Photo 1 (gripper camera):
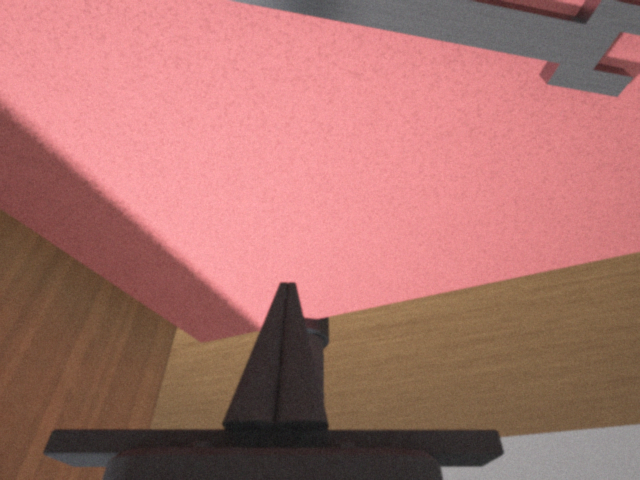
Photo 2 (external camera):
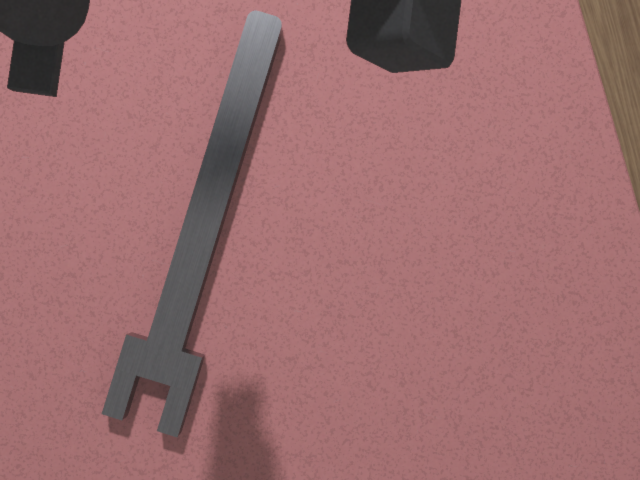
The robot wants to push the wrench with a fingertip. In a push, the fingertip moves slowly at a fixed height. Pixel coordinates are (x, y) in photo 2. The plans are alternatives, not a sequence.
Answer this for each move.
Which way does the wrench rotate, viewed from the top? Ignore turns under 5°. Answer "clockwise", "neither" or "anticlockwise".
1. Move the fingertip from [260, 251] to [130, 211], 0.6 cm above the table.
anticlockwise
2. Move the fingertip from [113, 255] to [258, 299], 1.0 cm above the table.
anticlockwise
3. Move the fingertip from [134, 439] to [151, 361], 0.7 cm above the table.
neither
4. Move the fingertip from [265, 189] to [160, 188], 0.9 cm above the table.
anticlockwise
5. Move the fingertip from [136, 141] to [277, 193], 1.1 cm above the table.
clockwise
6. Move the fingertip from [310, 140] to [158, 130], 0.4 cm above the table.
anticlockwise
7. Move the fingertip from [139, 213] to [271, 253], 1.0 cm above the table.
clockwise
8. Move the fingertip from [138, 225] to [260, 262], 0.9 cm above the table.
anticlockwise
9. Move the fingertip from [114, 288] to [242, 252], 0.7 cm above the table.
anticlockwise
